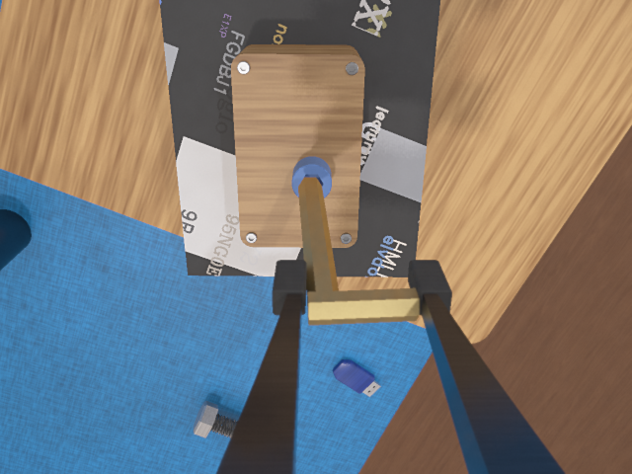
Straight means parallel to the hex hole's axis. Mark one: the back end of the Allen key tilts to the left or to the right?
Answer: right
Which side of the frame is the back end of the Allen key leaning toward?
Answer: Right
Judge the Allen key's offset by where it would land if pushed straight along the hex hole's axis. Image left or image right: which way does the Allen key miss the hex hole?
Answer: Image left
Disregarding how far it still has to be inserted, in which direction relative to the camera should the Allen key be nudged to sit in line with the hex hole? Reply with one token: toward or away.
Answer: away
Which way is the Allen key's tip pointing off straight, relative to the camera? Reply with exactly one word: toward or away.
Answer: toward
